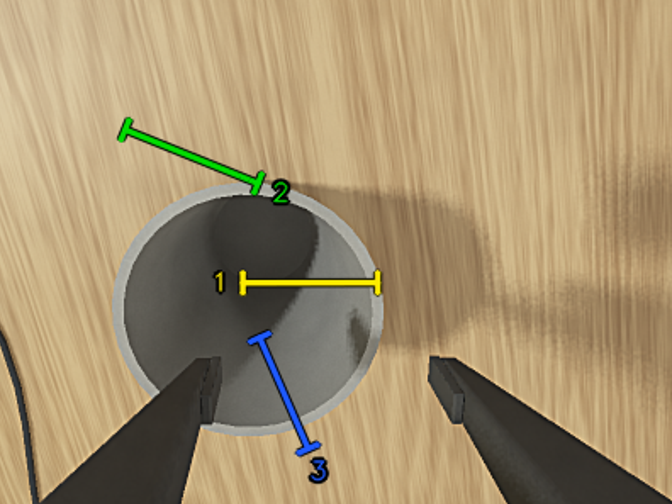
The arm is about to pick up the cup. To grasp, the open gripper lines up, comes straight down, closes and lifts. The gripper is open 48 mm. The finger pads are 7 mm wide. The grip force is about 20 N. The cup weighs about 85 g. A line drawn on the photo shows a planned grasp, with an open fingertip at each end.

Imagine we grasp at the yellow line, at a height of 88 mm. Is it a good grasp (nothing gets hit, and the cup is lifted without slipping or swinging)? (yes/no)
yes
